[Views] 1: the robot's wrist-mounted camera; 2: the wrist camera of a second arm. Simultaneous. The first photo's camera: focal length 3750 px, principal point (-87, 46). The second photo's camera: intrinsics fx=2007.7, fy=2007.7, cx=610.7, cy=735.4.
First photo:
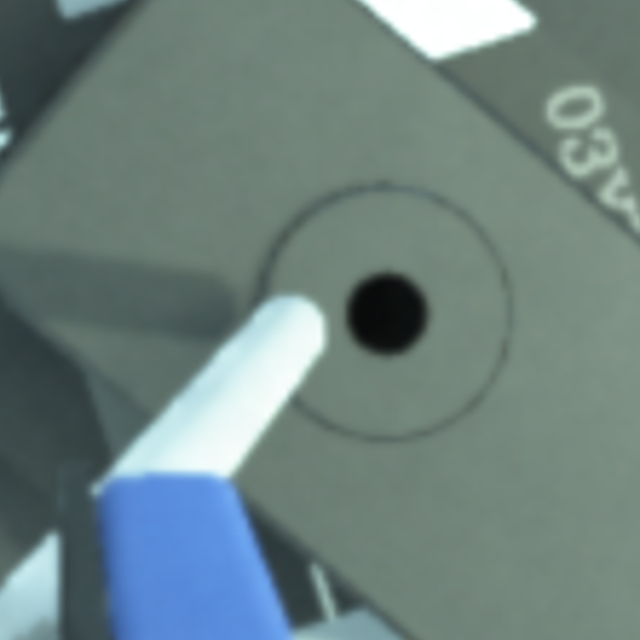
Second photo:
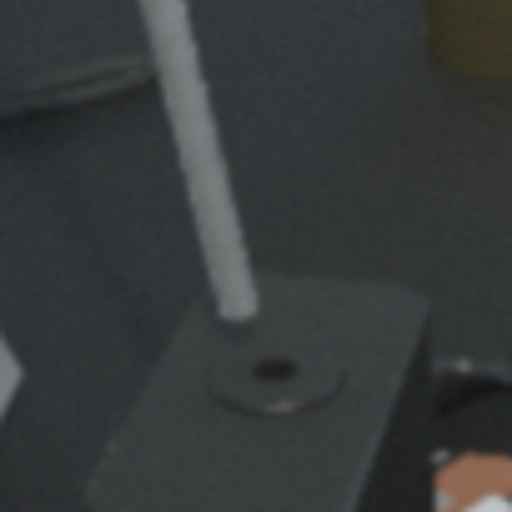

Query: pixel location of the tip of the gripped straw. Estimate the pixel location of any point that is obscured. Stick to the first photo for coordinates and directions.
(289, 331)
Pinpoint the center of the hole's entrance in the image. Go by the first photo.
(386, 314)
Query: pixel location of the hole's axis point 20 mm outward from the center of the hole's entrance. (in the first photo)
(427, 334)
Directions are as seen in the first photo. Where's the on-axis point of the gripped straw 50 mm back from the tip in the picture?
(191, 449)
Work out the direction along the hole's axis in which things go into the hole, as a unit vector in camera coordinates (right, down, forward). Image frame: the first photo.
[0.00, 0.01, 1.00]
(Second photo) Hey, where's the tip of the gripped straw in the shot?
(240, 312)
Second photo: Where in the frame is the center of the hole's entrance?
(275, 370)
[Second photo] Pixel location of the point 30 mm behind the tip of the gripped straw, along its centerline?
(177, 60)
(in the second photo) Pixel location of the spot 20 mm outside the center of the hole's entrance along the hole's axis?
(258, 217)
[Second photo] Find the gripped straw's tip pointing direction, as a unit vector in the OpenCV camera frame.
[0.13, 0.82, 0.56]
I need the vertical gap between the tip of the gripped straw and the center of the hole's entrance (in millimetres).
4.8 mm
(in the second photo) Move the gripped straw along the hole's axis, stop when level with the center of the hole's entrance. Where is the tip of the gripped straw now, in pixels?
(244, 346)
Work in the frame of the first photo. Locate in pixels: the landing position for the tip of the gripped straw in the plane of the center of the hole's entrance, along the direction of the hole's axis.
(281, 326)
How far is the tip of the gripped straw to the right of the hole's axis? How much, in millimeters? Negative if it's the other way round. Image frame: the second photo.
-3.3
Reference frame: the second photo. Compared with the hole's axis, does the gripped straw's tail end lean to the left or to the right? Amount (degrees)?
left, 7°
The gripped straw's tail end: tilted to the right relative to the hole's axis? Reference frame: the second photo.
no
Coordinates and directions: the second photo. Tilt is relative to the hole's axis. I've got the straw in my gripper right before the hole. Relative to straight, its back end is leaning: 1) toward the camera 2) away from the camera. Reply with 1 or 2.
2
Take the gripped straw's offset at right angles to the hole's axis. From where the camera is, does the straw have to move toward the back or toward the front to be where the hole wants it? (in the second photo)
front
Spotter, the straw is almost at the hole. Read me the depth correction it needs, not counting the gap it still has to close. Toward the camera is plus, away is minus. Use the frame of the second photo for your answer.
+6.0 mm
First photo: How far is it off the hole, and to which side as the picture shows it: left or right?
6.8 mm to the left
